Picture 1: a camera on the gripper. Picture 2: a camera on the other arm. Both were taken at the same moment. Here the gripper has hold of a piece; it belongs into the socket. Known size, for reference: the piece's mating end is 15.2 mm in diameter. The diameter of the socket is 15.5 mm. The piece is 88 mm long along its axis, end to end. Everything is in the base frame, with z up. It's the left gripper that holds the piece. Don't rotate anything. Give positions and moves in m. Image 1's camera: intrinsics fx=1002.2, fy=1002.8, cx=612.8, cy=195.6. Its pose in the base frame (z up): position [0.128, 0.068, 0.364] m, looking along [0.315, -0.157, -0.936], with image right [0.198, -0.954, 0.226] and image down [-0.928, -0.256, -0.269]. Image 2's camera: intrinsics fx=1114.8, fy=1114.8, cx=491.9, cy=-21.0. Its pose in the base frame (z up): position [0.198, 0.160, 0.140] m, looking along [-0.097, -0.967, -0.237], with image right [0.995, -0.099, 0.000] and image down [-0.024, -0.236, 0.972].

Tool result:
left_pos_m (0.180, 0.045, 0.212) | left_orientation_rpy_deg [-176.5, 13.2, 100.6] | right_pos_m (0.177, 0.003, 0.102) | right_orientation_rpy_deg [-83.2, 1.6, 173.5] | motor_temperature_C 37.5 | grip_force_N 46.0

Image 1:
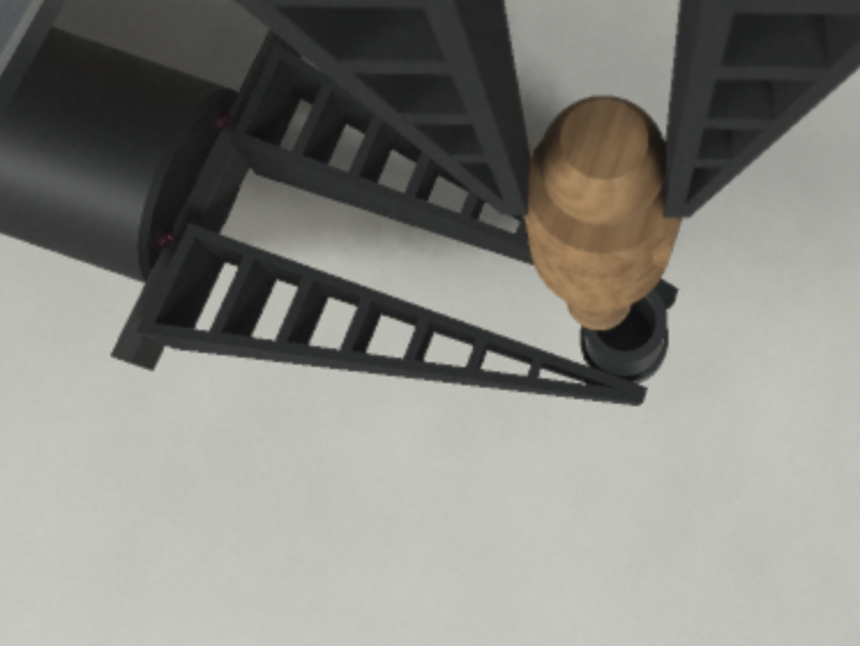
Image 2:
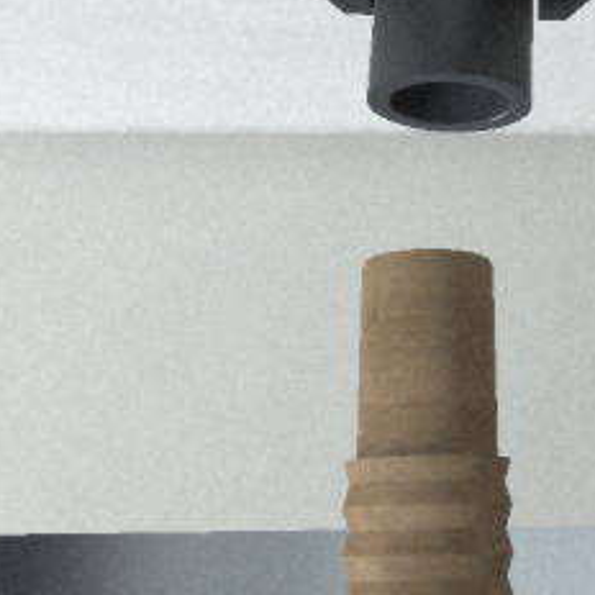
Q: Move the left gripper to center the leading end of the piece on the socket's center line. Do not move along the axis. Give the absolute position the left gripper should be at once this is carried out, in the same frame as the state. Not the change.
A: (0.181, 0.039, 0.213)
